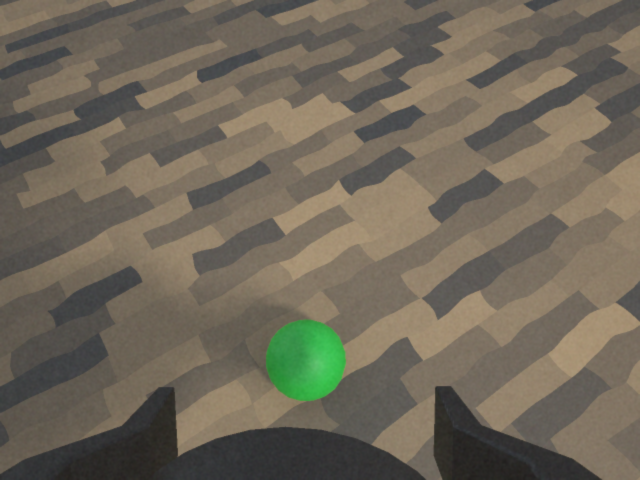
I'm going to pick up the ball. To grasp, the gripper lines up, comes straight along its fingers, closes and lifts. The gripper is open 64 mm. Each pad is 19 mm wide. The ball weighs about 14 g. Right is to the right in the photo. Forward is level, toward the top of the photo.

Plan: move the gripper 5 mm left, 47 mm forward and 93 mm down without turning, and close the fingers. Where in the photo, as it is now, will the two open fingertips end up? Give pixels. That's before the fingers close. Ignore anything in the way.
[231, 380] and [376, 380]

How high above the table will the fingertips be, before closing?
13 mm

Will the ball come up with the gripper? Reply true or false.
true

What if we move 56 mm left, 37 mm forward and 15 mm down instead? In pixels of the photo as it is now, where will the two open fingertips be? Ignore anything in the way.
[29, 320] and [232, 319]

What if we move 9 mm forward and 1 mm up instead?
[180, 385] and [430, 385]

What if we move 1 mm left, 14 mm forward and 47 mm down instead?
[211, 426] and [402, 425]
